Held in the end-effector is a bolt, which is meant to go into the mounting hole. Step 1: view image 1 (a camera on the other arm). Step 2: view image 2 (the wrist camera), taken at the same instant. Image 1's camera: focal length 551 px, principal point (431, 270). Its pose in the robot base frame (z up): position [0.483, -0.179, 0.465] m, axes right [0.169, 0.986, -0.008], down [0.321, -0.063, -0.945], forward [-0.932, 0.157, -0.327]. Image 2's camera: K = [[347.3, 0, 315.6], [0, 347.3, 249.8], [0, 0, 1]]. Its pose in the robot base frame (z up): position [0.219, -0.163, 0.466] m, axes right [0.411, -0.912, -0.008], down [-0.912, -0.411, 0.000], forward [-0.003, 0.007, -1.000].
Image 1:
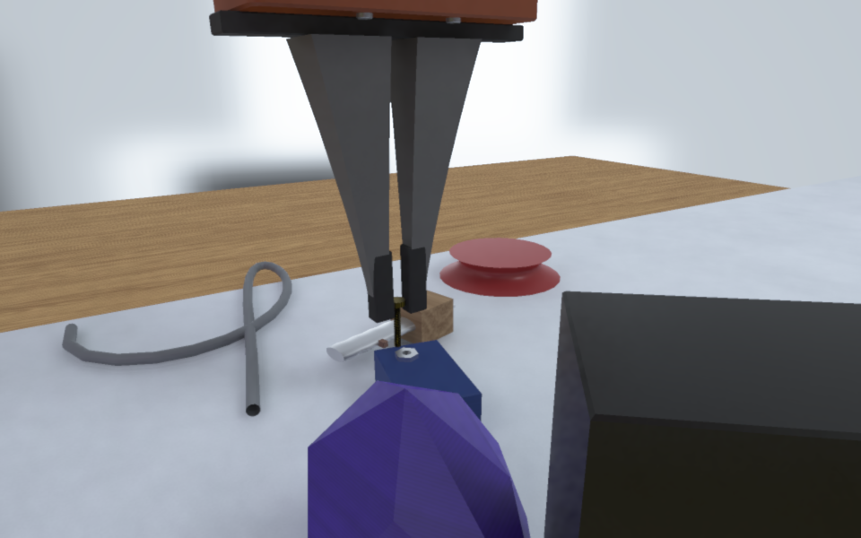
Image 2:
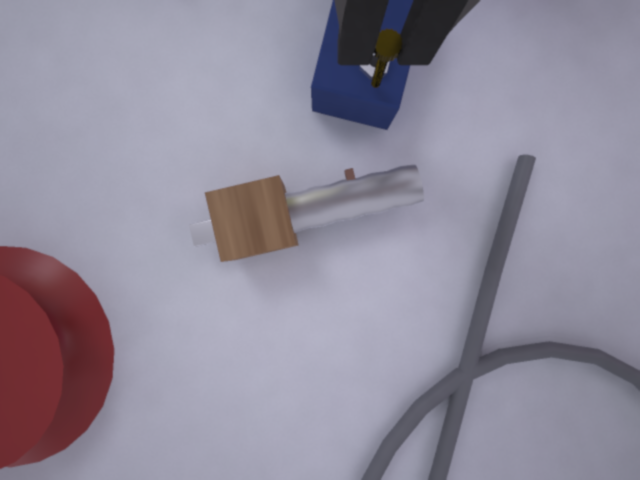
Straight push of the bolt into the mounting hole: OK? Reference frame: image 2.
No. Shift the bolt 0.22 cm left and 0.66 cm farther from the camera. Then guide it straight in.
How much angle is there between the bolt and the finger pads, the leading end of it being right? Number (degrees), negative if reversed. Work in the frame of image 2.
1
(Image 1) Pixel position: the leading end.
(397, 346)
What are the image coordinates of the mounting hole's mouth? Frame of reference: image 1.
(406, 352)
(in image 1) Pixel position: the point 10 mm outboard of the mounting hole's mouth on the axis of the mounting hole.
(405, 330)
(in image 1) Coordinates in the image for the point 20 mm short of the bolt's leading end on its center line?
(396, 302)
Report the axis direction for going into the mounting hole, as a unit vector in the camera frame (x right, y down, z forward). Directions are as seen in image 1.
[0.01, 0.94, 0.33]
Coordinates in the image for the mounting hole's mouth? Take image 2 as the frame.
(375, 61)
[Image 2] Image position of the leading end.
(375, 83)
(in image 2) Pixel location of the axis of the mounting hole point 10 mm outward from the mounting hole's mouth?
(381, 41)
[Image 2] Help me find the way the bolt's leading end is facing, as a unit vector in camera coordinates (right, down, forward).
[0.02, 0.00, 1.00]
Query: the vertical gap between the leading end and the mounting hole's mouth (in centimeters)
0.02 cm
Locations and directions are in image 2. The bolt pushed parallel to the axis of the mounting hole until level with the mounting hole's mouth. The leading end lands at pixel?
(375, 83)
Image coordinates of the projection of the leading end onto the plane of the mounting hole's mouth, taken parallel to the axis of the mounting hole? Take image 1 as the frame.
(397, 346)
